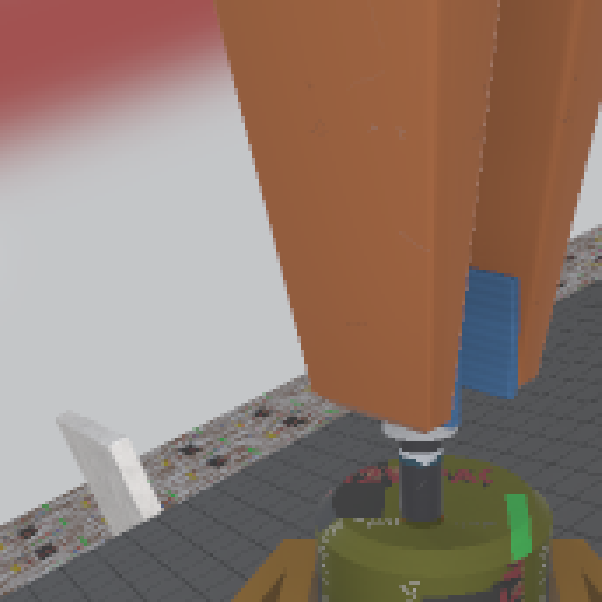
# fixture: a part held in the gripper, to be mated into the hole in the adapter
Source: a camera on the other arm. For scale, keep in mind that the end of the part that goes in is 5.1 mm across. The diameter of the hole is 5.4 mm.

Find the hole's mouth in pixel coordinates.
[423, 517]
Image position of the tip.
[421, 513]
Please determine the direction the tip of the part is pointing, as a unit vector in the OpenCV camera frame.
[0.01, 0.96, 0.29]
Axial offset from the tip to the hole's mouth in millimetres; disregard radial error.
1.2 mm
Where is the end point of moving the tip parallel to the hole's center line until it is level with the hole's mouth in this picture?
[421, 522]
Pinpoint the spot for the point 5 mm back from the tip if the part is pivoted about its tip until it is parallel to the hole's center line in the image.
[421, 475]
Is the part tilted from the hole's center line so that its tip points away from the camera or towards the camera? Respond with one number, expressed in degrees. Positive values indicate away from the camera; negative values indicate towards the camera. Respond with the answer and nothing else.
-5.6
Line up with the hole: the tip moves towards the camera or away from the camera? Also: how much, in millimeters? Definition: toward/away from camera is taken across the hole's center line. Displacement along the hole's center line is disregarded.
1.3 mm away
